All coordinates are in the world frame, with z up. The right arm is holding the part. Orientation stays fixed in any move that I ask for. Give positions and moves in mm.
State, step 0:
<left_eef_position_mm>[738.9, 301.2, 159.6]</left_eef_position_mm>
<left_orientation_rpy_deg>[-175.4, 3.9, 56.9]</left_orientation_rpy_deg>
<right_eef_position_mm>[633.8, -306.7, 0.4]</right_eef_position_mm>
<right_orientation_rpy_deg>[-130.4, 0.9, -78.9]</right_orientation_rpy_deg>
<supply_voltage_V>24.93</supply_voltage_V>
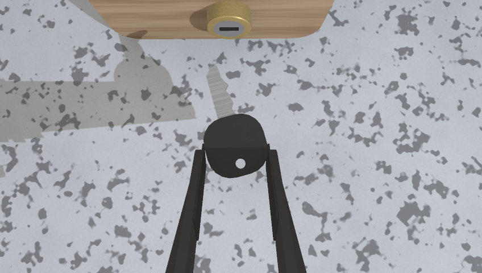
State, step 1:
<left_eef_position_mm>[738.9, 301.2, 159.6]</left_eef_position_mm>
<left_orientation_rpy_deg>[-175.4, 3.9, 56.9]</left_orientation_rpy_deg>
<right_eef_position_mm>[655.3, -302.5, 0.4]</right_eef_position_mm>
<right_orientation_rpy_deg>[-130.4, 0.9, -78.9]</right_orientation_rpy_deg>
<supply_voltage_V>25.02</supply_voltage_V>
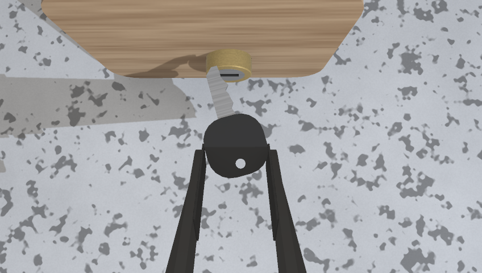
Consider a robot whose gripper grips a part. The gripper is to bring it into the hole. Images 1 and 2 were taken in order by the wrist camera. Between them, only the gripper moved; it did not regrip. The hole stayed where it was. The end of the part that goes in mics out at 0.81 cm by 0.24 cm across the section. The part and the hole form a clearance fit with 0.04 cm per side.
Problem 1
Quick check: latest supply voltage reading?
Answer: 25.02 V

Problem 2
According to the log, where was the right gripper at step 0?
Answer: [633.8, -306.7, 0.4]
